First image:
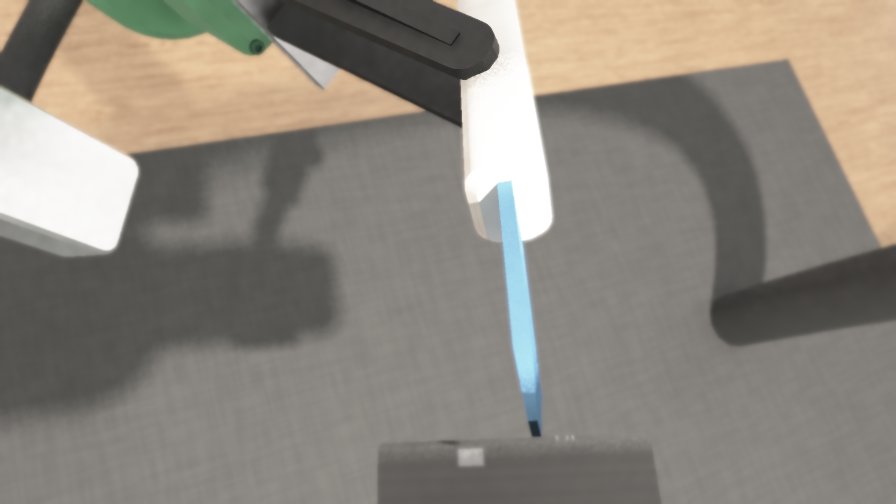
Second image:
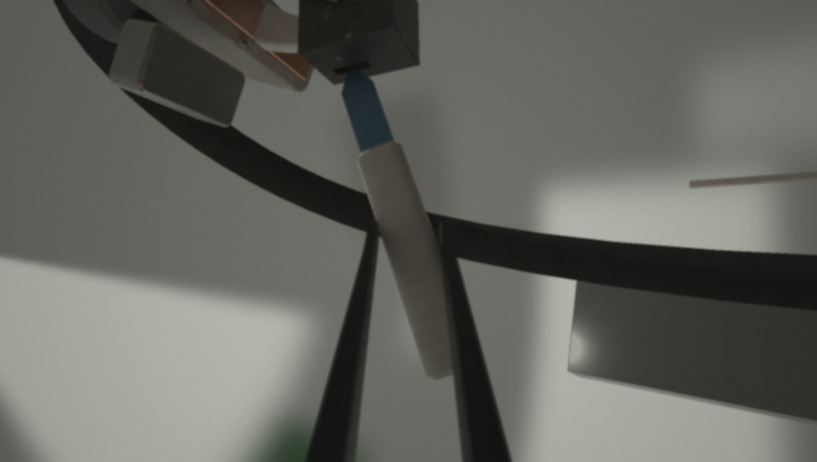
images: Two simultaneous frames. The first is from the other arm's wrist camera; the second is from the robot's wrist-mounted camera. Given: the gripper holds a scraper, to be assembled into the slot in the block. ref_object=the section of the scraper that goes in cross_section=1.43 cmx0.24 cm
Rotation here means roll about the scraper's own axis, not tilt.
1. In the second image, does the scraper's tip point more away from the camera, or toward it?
away
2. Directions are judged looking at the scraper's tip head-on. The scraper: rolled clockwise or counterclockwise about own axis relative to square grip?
clockwise
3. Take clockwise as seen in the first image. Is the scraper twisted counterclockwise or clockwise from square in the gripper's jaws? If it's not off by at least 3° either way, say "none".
clockwise
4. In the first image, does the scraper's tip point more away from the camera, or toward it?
toward
